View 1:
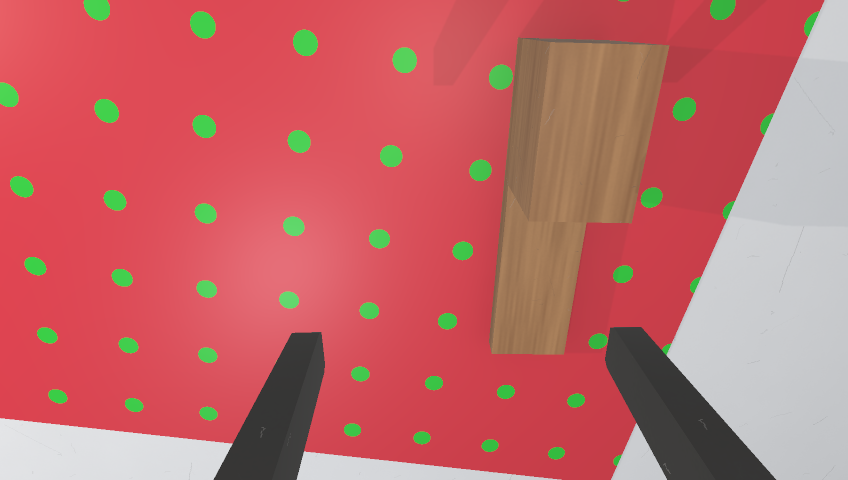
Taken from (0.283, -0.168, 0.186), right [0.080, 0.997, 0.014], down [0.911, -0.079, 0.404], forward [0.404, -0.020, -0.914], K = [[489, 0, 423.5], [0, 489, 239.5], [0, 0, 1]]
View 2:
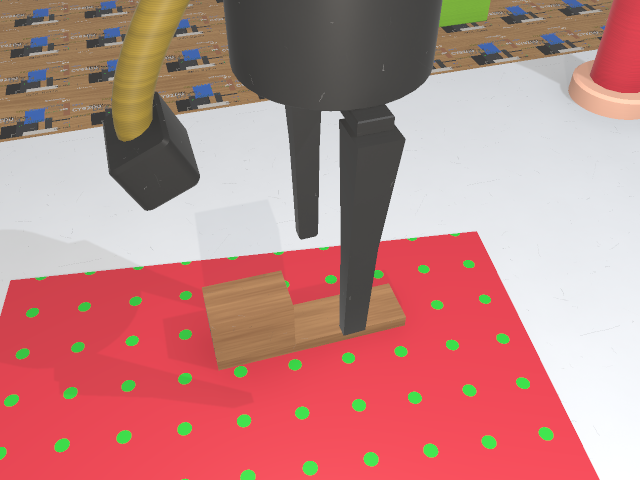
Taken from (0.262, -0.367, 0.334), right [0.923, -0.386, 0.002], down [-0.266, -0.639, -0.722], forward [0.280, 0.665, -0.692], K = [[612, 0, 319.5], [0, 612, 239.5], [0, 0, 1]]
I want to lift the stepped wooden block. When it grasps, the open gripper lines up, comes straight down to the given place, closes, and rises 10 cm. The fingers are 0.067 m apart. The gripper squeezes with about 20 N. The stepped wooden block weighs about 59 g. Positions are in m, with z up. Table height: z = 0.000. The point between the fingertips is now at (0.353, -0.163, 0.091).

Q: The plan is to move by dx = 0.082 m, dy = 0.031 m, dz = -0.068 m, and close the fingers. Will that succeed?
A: No

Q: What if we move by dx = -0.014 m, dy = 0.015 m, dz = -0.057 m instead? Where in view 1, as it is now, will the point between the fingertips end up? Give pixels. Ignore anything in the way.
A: (493, 203)

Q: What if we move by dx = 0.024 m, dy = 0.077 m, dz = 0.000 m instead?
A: (774, 401)

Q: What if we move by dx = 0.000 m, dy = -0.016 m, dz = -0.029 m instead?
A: (400, 289)

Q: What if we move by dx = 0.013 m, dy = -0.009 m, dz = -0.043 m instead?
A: (427, 301)

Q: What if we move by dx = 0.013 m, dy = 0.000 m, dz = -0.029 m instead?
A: (459, 324)

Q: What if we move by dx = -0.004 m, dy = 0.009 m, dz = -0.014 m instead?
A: (494, 299)

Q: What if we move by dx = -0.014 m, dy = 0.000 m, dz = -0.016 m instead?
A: (457, 263)

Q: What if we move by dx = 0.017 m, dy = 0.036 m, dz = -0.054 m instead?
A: (557, 284)
